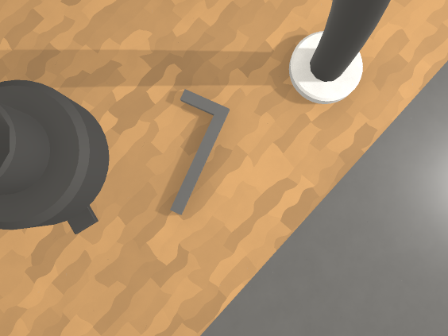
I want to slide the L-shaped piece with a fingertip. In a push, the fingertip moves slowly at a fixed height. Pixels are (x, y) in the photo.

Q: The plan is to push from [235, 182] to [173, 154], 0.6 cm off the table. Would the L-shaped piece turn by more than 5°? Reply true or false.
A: true

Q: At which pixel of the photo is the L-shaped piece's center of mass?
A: [200, 145]

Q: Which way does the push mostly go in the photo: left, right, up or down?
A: left
